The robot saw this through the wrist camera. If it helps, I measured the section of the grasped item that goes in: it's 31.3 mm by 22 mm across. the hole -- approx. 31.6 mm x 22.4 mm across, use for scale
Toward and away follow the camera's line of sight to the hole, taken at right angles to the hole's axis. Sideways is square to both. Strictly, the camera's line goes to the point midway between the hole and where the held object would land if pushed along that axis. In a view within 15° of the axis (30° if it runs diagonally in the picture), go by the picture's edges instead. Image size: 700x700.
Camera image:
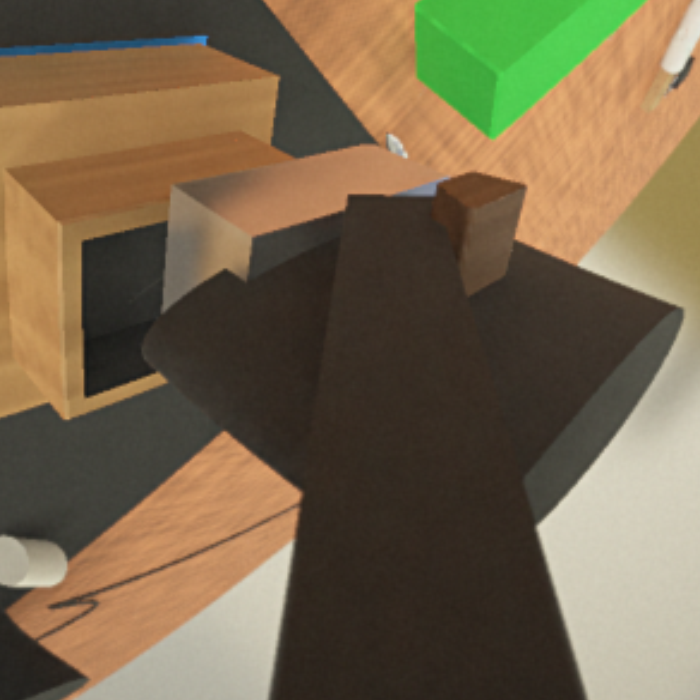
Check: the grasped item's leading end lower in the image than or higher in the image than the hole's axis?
Higher
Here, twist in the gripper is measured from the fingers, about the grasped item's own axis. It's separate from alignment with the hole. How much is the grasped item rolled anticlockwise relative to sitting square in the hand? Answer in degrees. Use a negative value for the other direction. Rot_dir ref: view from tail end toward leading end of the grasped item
-13.4
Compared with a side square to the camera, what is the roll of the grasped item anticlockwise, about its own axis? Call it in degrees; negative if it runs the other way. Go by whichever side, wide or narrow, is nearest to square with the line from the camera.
35.7
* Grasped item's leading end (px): (266, 242)
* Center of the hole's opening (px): (192, 291)
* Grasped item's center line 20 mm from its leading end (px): (395, 319)
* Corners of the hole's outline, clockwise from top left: (81, 240), (293, 187), (275, 325), (84, 399)
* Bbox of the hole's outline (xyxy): [81, 187, 293, 399]
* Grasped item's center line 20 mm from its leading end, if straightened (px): (395, 319)
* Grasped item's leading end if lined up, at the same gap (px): (222, 314)
